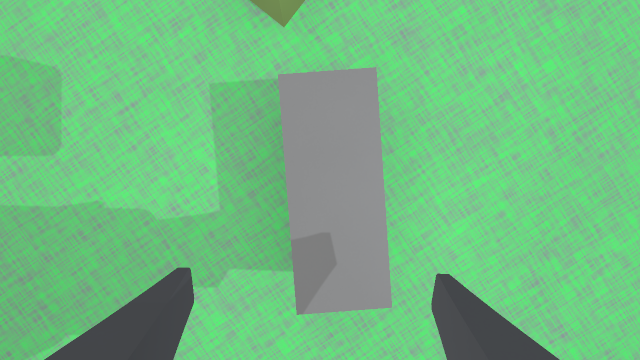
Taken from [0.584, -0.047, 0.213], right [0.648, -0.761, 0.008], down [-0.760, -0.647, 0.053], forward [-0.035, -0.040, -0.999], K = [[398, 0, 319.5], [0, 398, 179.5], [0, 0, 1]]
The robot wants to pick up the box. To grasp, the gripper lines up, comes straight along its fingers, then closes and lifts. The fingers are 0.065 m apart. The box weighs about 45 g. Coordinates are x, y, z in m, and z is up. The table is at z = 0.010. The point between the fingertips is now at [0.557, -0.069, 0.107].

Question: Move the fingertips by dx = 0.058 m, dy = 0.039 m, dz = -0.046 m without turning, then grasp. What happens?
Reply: It's held firmly, and lifts cleanly.

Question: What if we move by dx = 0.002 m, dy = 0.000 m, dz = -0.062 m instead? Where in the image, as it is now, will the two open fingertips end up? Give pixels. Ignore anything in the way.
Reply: [240, 235] and [393, 239]

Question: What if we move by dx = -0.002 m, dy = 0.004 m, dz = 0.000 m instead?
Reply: [176, 281] and [417, 286]
